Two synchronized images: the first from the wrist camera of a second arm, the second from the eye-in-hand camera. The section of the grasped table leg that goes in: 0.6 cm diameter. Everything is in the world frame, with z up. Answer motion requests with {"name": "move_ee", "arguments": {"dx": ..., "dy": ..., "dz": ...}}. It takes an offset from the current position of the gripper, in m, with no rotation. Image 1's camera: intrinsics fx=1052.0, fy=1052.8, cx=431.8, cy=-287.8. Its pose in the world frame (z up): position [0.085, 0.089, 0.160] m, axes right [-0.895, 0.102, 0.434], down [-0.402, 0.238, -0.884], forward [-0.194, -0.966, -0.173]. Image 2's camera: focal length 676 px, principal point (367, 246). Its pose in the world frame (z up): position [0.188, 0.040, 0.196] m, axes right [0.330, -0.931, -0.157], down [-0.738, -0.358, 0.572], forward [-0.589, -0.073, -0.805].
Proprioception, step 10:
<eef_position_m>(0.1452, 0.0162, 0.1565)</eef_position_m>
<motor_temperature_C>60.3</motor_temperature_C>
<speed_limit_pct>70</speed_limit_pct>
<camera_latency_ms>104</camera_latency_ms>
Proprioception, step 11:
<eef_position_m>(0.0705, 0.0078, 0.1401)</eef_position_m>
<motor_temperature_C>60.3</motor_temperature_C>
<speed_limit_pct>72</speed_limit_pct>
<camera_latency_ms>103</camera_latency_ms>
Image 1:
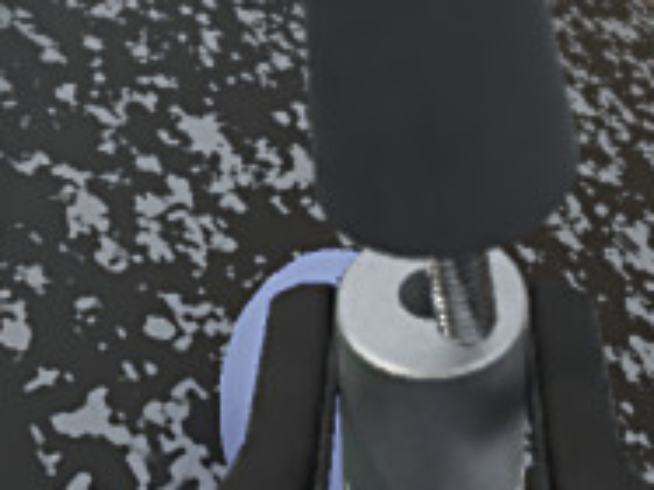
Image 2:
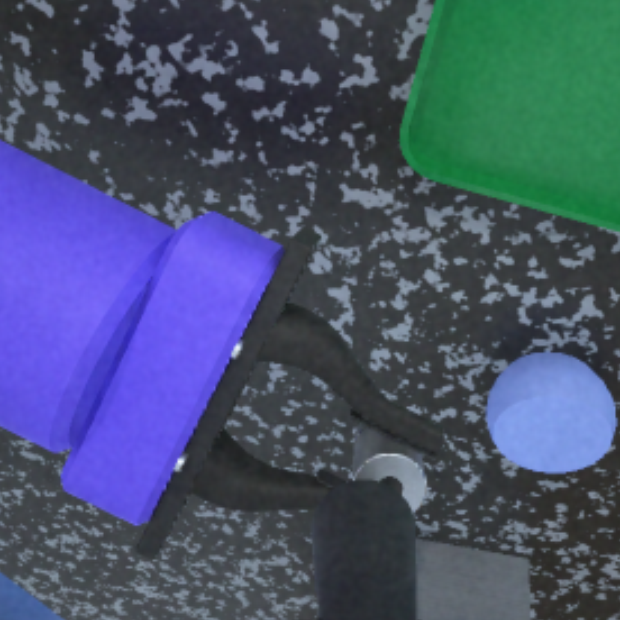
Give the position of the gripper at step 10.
(0.1452, 0.0162, 0.1565)

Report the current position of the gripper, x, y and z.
(0.0705, 0.0078, 0.1401)

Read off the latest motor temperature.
60.3 C

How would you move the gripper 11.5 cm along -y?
{"name": "move_ee", "arguments": {"dx": 0.0000, "dy": -0.1150, "dz": 0.0000}}
